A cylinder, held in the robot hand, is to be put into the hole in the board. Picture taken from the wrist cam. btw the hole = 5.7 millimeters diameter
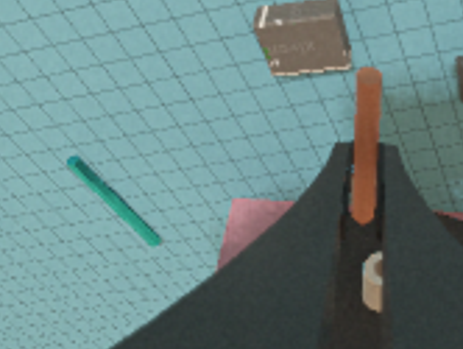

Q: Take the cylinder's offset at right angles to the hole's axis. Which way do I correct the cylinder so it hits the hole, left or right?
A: right
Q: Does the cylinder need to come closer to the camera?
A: No.
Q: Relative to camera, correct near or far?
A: Far
